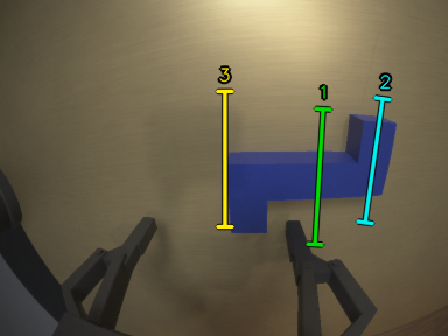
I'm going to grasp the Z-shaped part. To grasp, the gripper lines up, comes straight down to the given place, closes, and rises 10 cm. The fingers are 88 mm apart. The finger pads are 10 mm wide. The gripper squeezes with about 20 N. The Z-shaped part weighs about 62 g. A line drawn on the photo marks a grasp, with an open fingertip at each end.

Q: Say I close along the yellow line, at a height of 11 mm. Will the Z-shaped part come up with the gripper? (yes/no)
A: no
